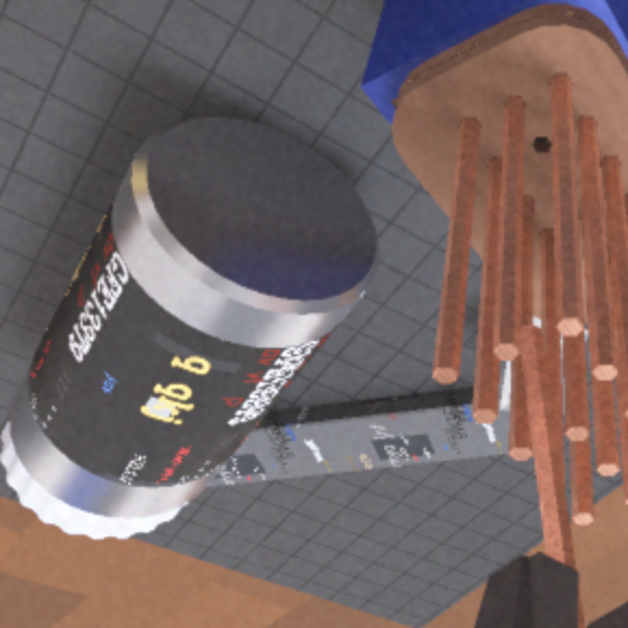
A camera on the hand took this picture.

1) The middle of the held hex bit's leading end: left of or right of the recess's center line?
Left
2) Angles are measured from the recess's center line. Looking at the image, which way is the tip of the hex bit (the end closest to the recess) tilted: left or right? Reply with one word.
left
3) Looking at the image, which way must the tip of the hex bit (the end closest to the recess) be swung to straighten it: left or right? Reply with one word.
right
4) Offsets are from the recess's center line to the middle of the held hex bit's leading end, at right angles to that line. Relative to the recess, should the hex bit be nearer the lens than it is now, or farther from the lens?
Nearer
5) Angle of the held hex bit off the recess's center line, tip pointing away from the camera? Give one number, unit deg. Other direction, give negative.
-7.1
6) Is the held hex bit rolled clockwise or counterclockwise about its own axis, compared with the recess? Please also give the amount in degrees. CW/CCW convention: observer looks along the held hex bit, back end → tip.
Can't tell exactly from this view: somewhere between 1.0° counterclockwise and 33.0° counterclockwise. I'd look again from closer, or from another side.
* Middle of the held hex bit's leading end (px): (529, 330)
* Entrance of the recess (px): (541, 145)
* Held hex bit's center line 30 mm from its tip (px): (557, 532)
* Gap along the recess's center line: 44 mm
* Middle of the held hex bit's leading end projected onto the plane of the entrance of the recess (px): (531, 149)
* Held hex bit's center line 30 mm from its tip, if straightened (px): (528, 519)
